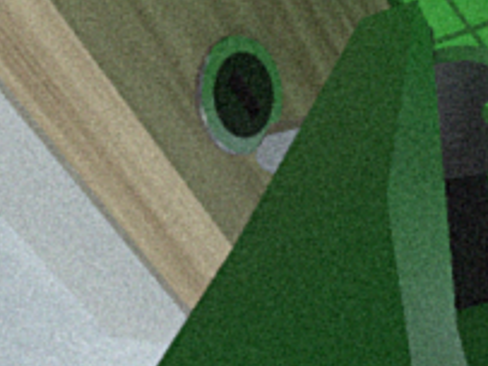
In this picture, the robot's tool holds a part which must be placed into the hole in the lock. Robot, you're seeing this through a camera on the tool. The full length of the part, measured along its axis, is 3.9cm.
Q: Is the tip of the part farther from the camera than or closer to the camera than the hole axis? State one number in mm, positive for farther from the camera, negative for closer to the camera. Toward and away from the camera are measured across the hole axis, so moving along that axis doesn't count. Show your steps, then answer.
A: Tip at x=260, y=156, hole at x=244, y=94
Gap along the axis ≈ 16.5 mm
Pushed straight in, it lands at x=177, y=157
Its miss has a component of 68.4 px closer to the camera
Scale that way ≈ 4.58 px/mm
Offset = 68.4 / 4.58 = 14.9 mm
So: -14.9

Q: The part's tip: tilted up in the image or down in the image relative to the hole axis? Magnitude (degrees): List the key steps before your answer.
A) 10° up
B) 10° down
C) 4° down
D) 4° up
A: Tip at x=260, y=156
30 mm back along its center line: x=462, y=112
If it were straight, that would be at x=440, y=154
The difference has a component of 39.9 px up in the image
At about 7.66 px/mm, that's 39.9 / 7.66 = 5.2 mm
Its tail end leans asin(5.2 / 30) = 10° that way, so its tip points down in the image
So: B

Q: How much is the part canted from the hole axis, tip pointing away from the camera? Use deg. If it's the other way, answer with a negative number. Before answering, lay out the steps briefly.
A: If it were straight, the part would be seen about 48° from end-on
It's seen about 66° from end-on
Its tail end leans 66 - 48 = 18° farther from the camera, so its tip points closer to the camera
So: -18

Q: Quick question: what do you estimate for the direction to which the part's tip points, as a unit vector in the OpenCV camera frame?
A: [-0.95, 0.22, 0.21]

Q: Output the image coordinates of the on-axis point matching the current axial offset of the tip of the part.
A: x=324, y=90

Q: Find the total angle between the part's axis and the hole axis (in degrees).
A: 20°
